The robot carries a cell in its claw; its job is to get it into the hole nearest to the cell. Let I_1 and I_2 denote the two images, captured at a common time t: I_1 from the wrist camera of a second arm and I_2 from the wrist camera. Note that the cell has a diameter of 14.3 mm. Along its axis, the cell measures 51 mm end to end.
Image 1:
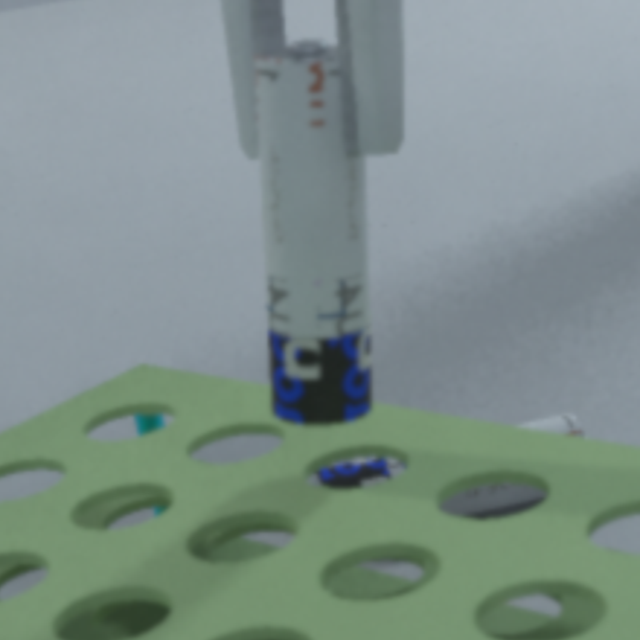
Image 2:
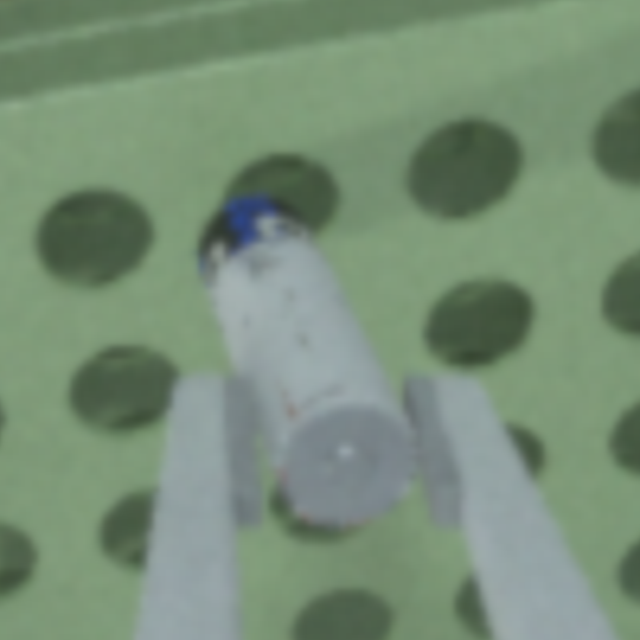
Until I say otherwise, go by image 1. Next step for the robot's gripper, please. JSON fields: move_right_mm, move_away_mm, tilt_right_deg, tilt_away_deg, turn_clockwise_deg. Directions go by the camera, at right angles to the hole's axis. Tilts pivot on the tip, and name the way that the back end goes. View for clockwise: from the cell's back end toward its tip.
{"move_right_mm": 3.5, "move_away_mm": -3.0, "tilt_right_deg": -7, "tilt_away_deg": -2, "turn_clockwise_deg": 0}
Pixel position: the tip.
[321, 410]
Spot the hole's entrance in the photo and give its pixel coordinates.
[355, 467]
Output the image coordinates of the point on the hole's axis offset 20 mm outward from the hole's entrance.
[334, 334]
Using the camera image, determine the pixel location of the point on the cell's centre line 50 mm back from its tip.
[309, 51]
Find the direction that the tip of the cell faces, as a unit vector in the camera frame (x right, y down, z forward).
[0.05, 0.94, 0.34]
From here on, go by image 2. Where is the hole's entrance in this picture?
[280, 206]
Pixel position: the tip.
[254, 248]
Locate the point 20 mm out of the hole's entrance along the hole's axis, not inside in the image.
[306, 293]
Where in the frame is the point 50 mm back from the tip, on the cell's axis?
[349, 465]
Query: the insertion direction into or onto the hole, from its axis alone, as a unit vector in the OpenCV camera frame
[-0.10, -0.44, 0.89]
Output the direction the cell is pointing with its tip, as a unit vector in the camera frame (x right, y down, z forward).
[-0.14, -0.33, 0.93]
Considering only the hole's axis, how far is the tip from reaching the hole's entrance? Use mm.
8.0 mm
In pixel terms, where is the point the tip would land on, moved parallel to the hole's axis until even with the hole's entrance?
[245, 215]
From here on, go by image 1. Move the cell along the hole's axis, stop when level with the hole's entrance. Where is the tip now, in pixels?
[330, 462]
